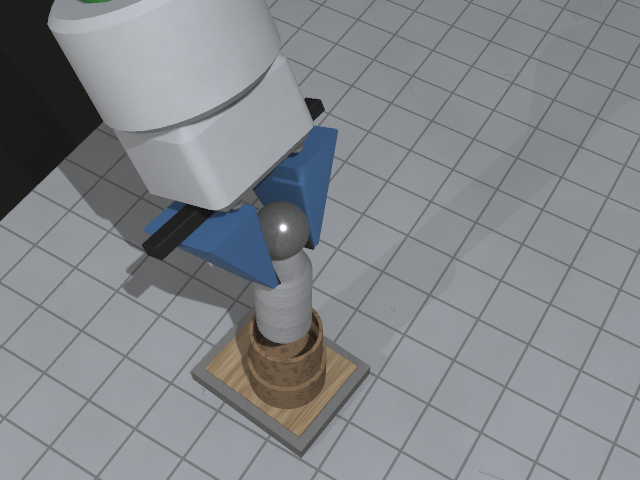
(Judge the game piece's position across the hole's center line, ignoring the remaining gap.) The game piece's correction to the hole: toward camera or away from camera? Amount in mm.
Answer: Toward camera, 2 mm.
